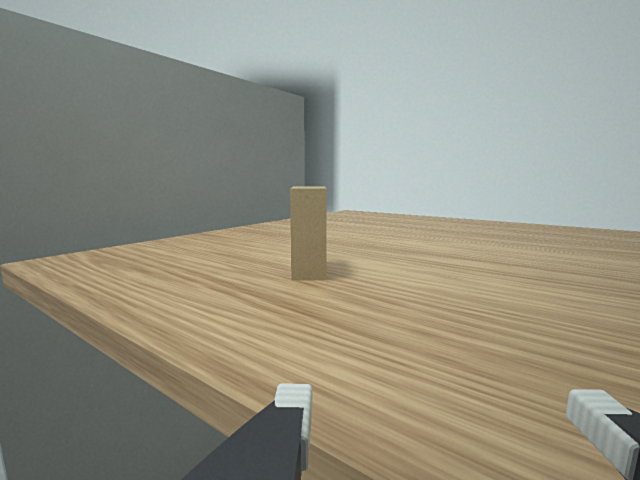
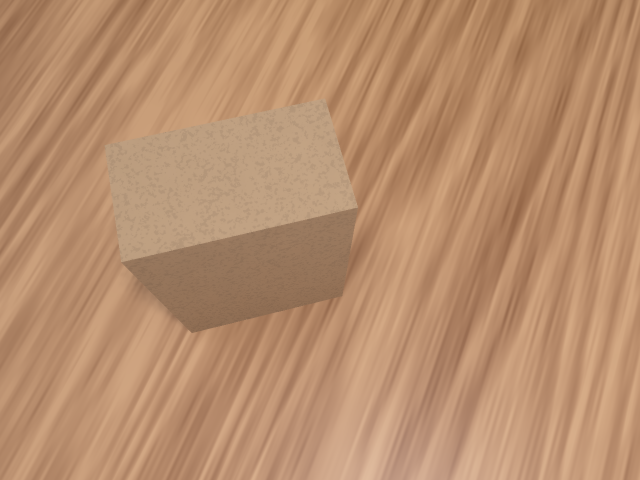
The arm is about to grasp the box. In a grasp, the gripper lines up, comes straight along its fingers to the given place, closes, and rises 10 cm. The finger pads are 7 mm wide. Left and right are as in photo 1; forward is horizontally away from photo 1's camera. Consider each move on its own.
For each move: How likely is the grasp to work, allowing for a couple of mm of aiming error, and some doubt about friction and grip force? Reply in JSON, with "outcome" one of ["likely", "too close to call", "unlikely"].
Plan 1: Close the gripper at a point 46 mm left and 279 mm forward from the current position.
{"outcome": "likely"}
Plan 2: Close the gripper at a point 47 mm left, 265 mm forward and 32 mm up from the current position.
{"outcome": "likely"}
